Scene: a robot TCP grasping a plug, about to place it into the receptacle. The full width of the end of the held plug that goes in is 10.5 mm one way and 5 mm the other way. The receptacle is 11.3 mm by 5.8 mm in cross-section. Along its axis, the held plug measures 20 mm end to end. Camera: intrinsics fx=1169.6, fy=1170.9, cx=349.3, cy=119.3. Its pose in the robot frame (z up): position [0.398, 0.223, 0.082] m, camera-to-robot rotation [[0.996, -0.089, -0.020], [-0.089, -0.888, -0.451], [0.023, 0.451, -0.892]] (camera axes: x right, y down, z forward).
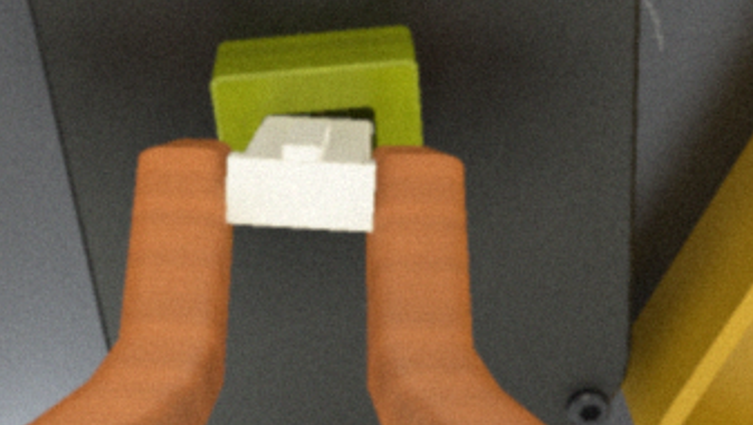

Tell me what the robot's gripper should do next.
Tilt the plug's back end 4.1° to the right and 15.7° further from the camera, pivoting on its tip. Turn it 7.6° anticlockwise, as seen from its back end. Then guide it straight in.
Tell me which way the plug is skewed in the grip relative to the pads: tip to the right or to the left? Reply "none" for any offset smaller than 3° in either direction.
right
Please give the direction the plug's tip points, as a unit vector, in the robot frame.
[0.04, -0.28, -0.96]
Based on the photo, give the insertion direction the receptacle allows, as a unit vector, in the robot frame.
[0.00, 0.00, -1.00]
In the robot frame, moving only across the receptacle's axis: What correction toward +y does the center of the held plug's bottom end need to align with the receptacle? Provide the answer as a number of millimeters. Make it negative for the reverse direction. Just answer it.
0
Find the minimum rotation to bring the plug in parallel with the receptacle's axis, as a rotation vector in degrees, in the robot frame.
[16, 2, 0]
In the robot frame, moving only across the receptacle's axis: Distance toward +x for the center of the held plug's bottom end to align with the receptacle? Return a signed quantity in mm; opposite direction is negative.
0
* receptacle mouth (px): [320, 136]
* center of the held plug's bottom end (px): [317, 142]
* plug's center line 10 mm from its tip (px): [309, 166]
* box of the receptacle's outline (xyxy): [260, 105, 379, 166]
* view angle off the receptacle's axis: 27.6°
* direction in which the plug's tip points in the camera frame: [0.05, -0.19, 0.98]
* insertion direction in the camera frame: [-0.02, -0.45, 0.89]
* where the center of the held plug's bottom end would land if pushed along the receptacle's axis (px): [317, 137]
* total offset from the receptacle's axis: 0 mm
